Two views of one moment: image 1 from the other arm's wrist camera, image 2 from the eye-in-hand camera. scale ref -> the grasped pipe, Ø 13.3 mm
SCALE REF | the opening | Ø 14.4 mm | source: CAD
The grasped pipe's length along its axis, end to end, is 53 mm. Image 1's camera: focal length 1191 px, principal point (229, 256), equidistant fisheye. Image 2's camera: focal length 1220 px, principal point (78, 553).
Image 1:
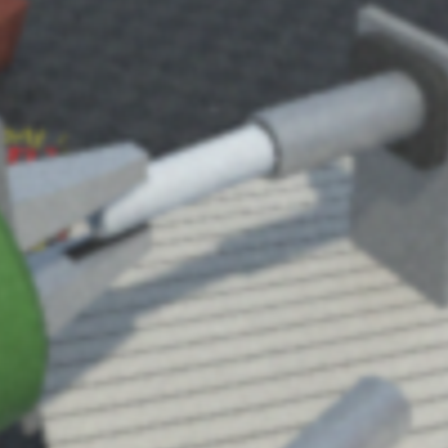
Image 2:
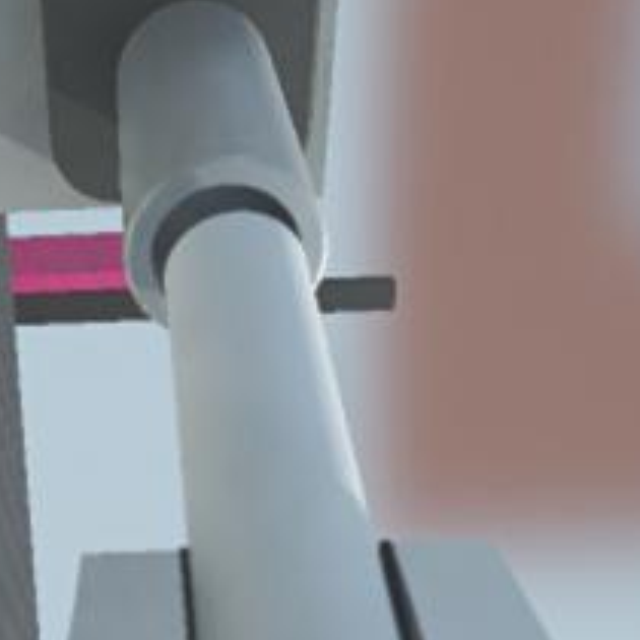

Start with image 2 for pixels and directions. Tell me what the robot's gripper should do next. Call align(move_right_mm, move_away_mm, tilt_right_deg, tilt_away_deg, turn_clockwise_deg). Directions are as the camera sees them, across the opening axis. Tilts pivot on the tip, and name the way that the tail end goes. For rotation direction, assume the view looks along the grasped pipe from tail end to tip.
align(-0.5, -1.1, 1, -4, 0)
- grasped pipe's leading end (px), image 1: (258, 149)
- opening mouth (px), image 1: (263, 148)
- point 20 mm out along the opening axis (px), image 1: (200, 169)
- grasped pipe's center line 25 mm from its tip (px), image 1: (183, 178)
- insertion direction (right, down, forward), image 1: [0.84, -0.31, 0.45]
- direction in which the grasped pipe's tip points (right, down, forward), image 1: [0.79, -0.35, 0.50]
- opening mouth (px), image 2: (225, 256)
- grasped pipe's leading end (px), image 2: (235, 276)
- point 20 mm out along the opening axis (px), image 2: (245, 365)
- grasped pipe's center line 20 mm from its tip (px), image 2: (256, 405)
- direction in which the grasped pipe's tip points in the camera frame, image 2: [0.01, -0.70, 0.72]
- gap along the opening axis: 2 mm
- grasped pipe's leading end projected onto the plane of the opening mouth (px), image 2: (233, 266)
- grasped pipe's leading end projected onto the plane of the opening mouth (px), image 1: (265, 147)
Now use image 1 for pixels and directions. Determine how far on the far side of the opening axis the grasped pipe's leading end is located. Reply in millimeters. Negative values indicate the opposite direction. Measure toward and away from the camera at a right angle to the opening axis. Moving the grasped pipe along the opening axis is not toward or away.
-1
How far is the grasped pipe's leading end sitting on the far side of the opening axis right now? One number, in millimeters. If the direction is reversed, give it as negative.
-1
